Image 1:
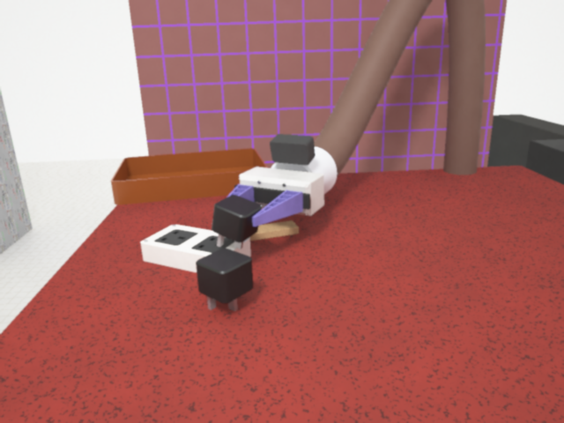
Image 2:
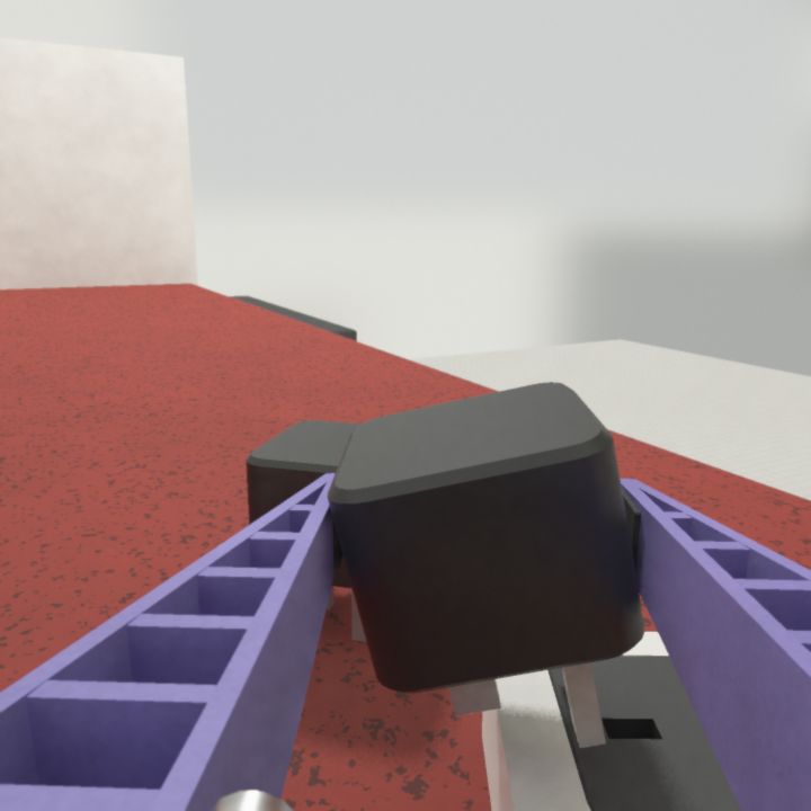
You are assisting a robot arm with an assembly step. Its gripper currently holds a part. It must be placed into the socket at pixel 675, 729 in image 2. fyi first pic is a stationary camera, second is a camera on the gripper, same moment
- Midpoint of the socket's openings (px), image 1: (214, 243)
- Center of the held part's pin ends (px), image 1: (232, 245)
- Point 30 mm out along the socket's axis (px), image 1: (211, 219)
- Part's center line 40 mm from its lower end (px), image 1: (237, 213)
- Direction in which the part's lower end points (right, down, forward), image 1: [-0.17, 0.89, 0.43]
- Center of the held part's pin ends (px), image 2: (520, 699)
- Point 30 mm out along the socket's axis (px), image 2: (693, 569)
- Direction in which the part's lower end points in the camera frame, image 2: [0.22, 0.95, 0.23]
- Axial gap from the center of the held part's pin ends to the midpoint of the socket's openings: 4.0 mm
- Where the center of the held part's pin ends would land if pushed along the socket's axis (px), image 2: (519, 719)
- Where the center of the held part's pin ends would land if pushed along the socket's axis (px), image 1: (232, 248)
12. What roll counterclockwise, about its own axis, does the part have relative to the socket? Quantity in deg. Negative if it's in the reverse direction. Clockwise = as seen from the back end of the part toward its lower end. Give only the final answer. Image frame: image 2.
-1
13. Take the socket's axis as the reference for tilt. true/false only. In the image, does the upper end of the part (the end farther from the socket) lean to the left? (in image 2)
true
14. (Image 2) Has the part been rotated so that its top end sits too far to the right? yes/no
no
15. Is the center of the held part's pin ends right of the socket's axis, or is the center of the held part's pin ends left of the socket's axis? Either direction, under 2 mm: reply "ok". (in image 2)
Left
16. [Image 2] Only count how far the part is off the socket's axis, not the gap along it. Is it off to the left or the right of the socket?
left
